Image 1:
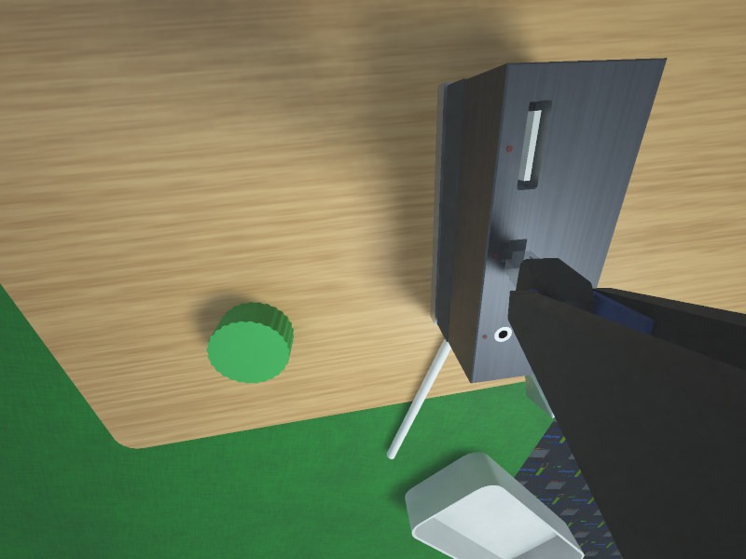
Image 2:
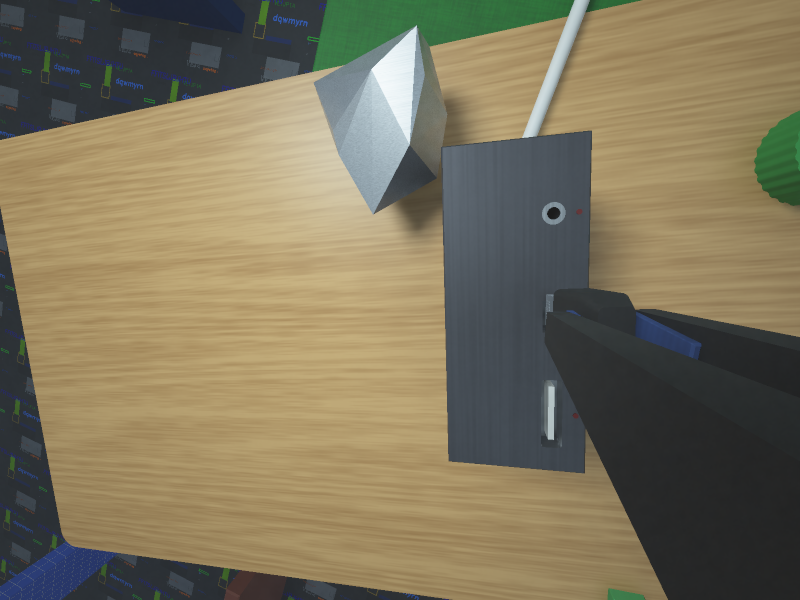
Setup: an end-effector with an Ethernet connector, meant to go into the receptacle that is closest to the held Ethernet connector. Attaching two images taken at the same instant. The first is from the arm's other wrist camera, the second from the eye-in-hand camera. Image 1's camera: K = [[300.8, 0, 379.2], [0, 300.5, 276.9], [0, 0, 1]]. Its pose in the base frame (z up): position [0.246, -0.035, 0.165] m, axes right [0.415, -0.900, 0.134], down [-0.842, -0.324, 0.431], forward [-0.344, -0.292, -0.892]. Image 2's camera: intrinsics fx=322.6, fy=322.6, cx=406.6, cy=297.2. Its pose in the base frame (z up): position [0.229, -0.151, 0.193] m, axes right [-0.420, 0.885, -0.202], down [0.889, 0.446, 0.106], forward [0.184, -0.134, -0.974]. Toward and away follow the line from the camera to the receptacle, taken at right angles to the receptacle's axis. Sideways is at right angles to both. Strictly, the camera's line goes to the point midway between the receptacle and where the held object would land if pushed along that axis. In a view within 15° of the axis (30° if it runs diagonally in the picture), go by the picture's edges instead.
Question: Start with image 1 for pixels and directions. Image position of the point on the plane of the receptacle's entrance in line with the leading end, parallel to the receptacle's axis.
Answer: [515, 261]
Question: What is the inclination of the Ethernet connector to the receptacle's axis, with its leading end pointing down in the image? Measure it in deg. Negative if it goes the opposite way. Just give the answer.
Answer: -5
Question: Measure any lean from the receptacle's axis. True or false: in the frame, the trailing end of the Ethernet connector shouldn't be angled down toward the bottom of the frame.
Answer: True
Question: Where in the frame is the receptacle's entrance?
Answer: [516, 254]
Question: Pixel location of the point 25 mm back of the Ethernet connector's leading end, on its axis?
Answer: [550, 296]
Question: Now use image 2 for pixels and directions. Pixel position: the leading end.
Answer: [554, 309]
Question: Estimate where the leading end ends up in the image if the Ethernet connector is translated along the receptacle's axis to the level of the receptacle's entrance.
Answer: [552, 308]
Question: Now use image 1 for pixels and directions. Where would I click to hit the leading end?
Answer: [519, 264]
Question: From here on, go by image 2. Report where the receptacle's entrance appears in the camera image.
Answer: [552, 317]
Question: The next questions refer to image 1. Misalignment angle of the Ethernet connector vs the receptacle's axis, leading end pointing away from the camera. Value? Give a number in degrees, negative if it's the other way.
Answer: 8
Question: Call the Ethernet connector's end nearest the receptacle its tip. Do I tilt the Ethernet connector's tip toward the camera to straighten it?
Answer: Yes.
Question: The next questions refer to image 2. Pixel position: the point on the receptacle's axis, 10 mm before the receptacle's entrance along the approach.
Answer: [559, 321]
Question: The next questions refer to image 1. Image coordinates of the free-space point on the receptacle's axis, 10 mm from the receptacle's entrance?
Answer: [530, 264]
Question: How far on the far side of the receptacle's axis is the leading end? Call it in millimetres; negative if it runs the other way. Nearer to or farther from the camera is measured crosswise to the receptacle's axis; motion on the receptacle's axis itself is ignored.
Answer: 1.9
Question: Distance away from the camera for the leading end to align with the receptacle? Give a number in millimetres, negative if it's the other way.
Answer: -1.9
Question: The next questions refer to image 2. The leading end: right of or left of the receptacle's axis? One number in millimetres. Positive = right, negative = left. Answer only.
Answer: -0.2
